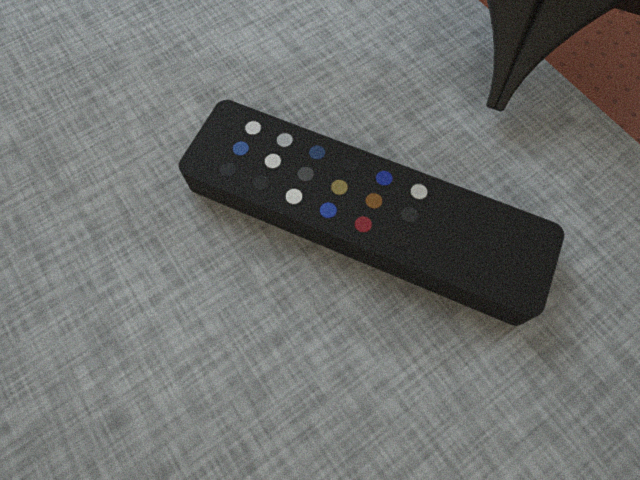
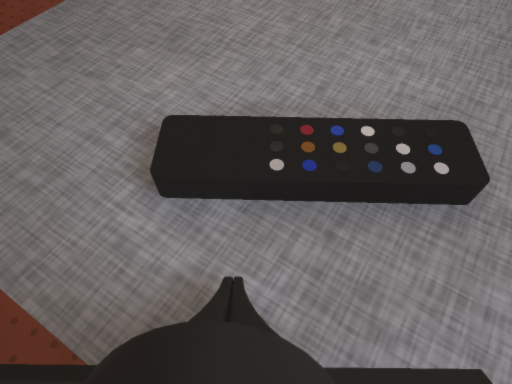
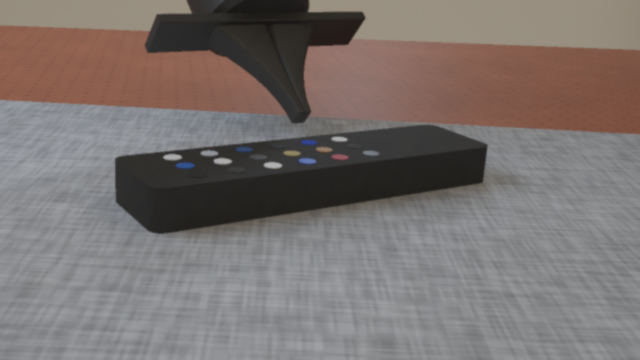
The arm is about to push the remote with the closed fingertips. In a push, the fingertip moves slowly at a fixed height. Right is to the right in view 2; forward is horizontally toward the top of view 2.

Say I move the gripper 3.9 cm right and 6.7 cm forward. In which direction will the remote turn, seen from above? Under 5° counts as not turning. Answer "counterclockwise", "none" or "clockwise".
none

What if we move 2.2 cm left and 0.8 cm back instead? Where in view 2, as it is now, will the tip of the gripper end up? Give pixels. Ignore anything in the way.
(176, 306)
